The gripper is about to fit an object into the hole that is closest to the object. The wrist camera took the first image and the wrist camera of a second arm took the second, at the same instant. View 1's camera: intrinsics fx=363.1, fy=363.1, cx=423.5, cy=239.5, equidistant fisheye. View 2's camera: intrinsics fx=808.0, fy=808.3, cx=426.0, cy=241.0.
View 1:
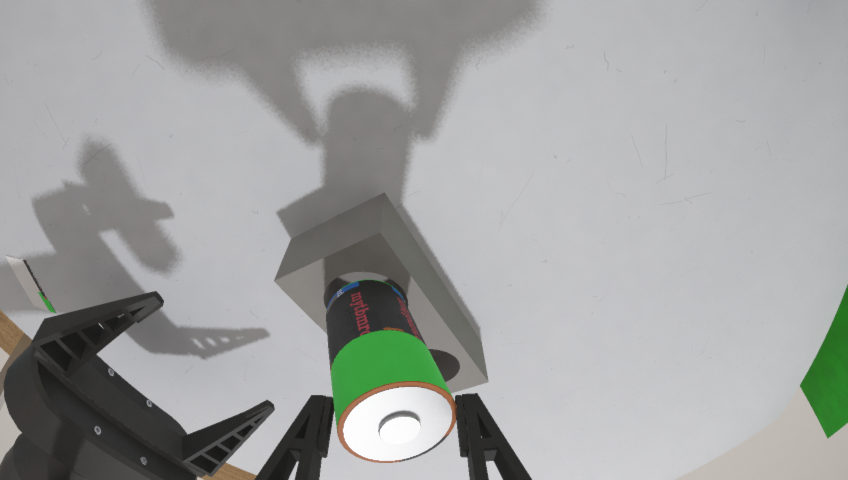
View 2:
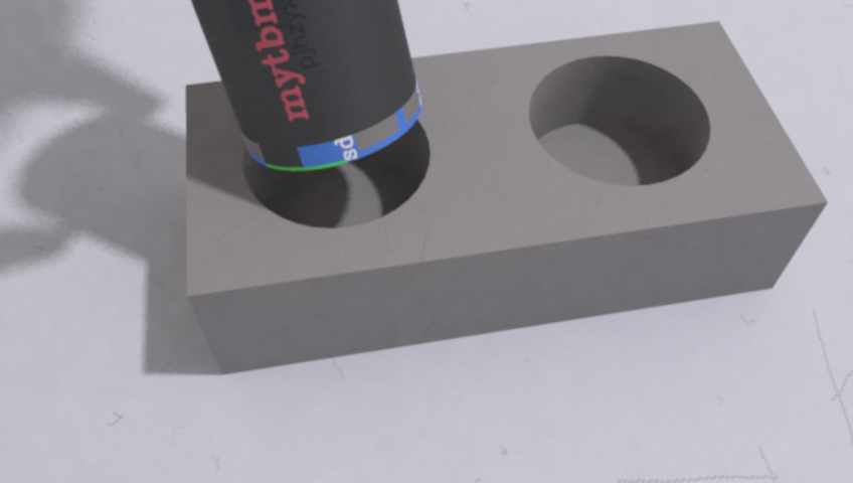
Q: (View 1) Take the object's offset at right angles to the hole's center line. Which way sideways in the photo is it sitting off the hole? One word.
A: right
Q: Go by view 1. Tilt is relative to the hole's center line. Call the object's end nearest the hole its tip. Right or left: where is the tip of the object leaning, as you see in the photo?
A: left
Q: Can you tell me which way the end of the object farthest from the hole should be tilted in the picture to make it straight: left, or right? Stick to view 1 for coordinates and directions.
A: Left
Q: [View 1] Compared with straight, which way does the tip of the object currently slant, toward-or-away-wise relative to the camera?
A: Away from the camera
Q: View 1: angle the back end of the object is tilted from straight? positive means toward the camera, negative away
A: +19°
